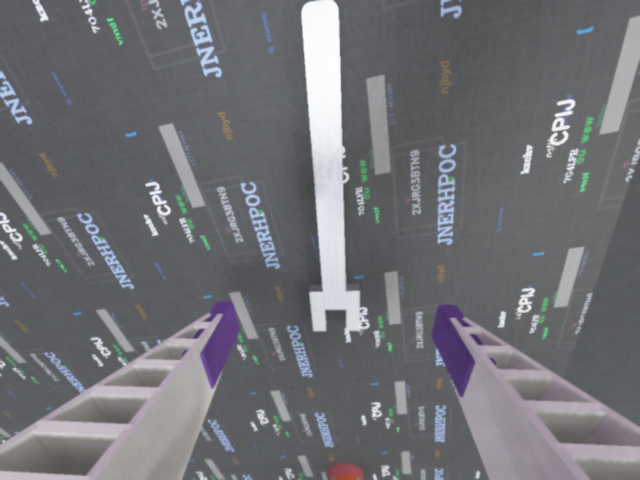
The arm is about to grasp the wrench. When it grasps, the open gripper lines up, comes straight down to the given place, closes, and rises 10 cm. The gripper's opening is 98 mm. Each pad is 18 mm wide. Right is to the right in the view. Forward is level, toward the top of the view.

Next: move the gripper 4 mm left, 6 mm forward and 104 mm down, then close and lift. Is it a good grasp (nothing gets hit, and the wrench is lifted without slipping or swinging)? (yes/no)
no

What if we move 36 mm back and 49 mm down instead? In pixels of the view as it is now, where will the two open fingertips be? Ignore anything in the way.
(267, 308) and (399, 310)

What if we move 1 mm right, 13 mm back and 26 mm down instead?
(256, 304) and (415, 306)
